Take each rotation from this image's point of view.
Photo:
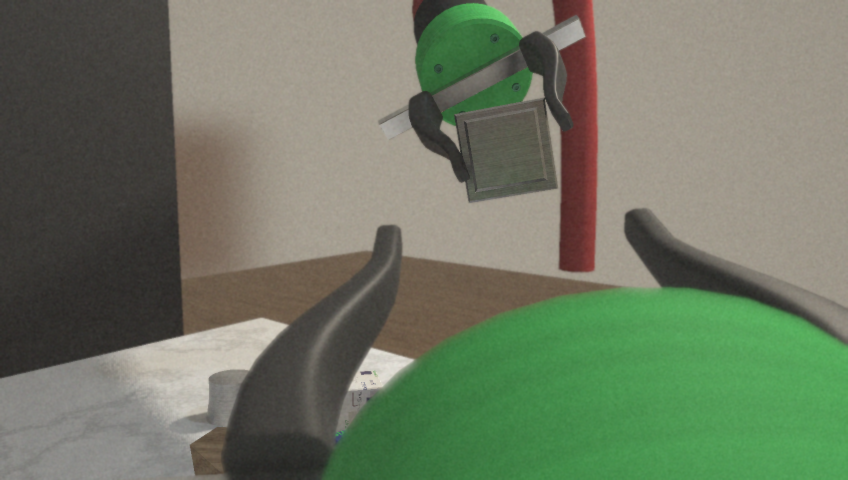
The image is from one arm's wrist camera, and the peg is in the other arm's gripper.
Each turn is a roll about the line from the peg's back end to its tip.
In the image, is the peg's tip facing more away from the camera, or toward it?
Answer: toward
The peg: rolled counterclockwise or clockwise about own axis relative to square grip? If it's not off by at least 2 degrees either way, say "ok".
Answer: clockwise
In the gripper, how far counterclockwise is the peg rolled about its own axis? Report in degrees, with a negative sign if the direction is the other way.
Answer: -16.8
